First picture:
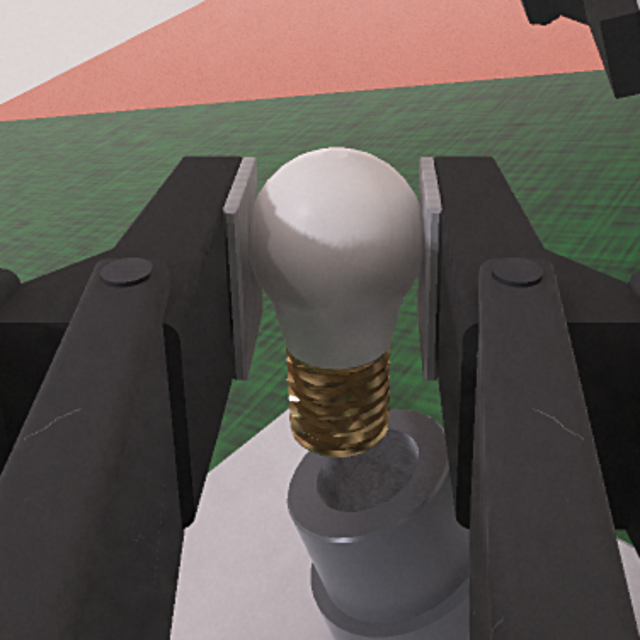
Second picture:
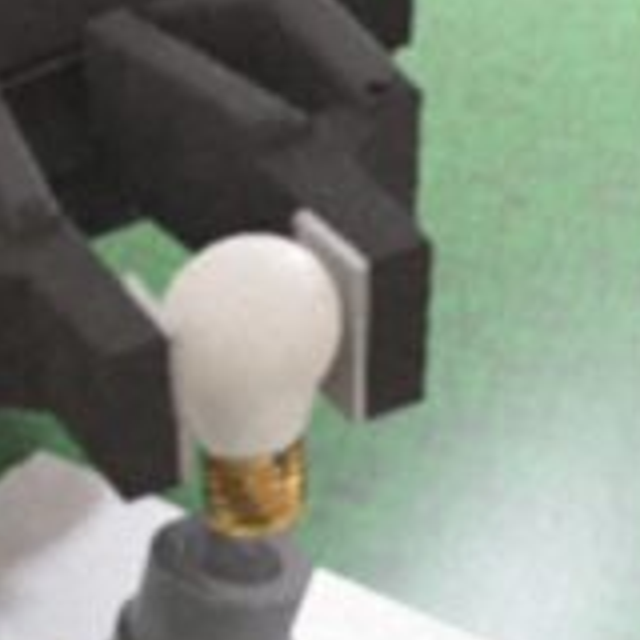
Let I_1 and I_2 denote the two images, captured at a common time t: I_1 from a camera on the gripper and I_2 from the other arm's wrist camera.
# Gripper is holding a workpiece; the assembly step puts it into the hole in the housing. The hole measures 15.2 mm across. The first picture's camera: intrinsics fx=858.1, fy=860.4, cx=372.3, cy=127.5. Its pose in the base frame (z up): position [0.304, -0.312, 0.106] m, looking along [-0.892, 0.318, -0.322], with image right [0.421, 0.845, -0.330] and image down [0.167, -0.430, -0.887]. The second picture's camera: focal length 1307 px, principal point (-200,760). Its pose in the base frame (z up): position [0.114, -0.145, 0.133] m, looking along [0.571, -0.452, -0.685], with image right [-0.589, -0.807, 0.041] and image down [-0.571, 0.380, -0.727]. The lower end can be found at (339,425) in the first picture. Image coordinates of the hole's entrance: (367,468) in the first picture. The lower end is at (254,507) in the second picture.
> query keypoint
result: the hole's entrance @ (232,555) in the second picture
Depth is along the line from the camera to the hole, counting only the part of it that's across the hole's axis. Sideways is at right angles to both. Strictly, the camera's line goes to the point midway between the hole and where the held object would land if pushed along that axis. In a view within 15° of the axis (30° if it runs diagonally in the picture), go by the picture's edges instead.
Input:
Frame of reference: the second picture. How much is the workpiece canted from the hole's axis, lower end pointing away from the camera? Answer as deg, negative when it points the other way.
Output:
11

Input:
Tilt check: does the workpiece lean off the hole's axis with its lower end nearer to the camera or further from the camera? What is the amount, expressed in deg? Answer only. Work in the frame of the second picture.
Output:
further, 11°

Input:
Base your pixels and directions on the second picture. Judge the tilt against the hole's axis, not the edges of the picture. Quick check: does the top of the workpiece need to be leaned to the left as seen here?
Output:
No.

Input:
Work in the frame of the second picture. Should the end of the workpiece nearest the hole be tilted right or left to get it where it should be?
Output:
left

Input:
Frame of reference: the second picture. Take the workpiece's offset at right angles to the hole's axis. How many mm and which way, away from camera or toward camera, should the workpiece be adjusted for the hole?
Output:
0.6 mm toward the camera.

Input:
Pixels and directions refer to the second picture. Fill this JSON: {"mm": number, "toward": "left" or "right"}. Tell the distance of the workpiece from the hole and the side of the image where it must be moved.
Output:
{"mm": 0.9, "toward": "left"}

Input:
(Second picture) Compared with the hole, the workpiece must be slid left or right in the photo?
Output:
Left
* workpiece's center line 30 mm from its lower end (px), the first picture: (336,226)
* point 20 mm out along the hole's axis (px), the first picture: (317,353)
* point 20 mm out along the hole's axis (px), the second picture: (271,433)
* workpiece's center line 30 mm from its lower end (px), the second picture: (244,321)
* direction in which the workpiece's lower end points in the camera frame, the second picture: [0.29, 0.65, 0.70]
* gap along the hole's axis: 8.1 mm
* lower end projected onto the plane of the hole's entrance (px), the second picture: (239,554)
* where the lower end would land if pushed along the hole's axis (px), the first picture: (359,470)
